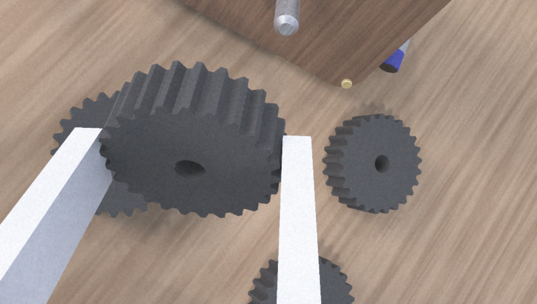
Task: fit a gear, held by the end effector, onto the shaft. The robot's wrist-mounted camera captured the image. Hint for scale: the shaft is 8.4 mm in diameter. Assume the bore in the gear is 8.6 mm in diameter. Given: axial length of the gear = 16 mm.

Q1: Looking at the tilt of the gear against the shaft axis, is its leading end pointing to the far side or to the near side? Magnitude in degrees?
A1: Near side, 1°
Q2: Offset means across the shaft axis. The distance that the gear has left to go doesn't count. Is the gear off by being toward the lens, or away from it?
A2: Away from the lens, 8.3 mm.
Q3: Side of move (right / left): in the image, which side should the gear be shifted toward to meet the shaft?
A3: Right
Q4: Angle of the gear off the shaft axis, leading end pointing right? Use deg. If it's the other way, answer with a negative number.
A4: 2
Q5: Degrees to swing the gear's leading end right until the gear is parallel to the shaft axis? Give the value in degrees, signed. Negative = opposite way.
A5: -2
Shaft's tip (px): [285, 29]
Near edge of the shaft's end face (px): [287, 23]
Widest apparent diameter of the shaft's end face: 14 px
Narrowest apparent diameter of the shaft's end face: 12 px
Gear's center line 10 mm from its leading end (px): [194, 153]
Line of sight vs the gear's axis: 51°
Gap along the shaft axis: 40.5 mm
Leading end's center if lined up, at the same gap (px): [277, 118]
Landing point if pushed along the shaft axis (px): [222, 38]
